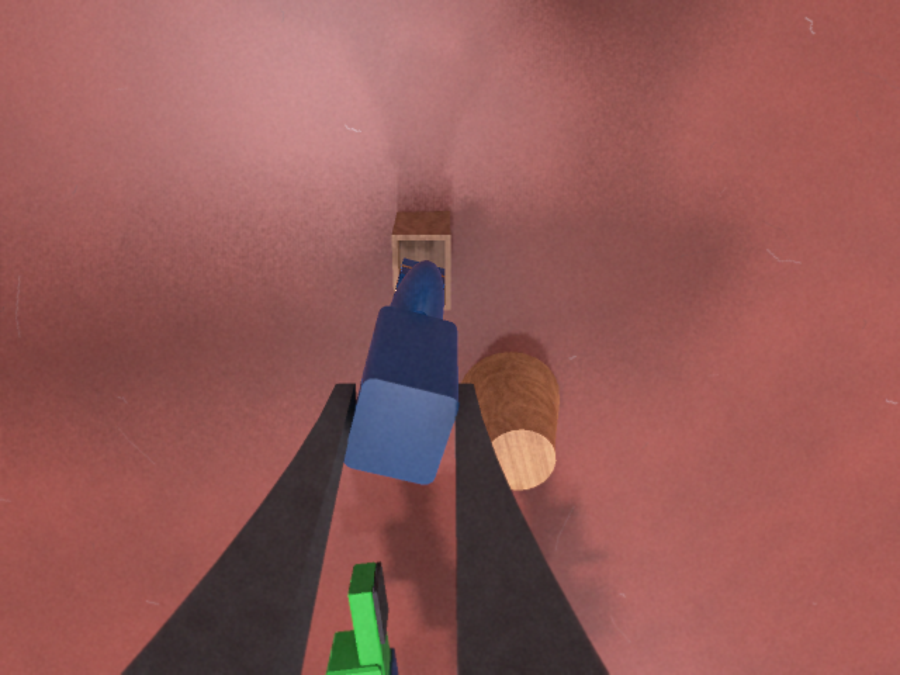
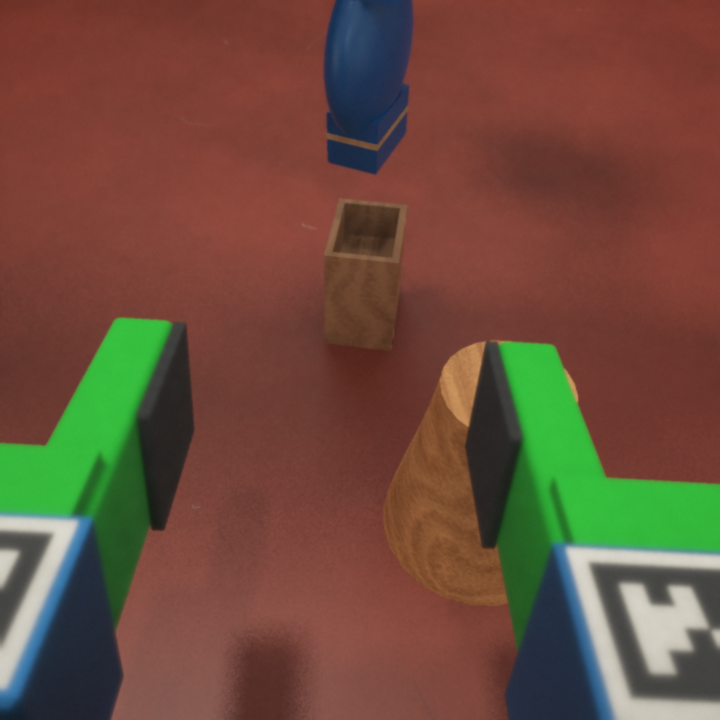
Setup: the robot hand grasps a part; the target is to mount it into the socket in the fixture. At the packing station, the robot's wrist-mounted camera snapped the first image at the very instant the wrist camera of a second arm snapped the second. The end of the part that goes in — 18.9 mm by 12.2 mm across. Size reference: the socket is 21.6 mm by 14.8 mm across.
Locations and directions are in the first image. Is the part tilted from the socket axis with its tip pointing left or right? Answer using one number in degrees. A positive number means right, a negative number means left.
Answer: 0

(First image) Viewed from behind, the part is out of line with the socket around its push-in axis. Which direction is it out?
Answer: Clockwise

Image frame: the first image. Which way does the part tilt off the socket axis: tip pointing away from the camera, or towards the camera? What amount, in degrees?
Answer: towards, 2°

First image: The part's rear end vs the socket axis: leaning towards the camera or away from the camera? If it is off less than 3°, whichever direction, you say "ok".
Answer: ok

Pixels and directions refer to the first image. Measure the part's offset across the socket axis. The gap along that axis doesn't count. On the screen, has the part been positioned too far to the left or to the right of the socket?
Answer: It has been positioned too far to the left.

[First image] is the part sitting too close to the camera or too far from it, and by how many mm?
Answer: too close to the camera, 1.7 mm

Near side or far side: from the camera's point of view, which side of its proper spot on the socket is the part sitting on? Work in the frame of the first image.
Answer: Near side

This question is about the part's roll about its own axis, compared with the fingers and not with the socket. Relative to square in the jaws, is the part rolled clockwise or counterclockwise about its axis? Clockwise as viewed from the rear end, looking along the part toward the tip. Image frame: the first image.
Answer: clockwise

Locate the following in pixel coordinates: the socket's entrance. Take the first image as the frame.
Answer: (421, 273)

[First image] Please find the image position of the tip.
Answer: (416, 291)

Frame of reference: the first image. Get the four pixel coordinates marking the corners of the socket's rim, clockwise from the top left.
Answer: (397, 240), (444, 240), (445, 305), (399, 305)

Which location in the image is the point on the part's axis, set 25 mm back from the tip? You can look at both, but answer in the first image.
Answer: (411, 329)

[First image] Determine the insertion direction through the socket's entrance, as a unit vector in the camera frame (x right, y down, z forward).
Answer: [-0.01, -0.43, 0.90]

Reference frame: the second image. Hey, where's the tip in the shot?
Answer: (367, 149)

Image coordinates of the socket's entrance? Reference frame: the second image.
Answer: (367, 229)

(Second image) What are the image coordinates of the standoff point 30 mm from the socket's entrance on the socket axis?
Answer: (372, 120)

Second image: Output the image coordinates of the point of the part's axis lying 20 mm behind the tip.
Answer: (369, 67)

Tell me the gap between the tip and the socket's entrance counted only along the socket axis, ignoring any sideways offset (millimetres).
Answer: 21.6 mm

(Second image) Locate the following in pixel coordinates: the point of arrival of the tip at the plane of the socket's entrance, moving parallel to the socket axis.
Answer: (364, 224)

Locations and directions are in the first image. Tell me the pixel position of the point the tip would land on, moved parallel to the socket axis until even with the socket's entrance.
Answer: (418, 268)
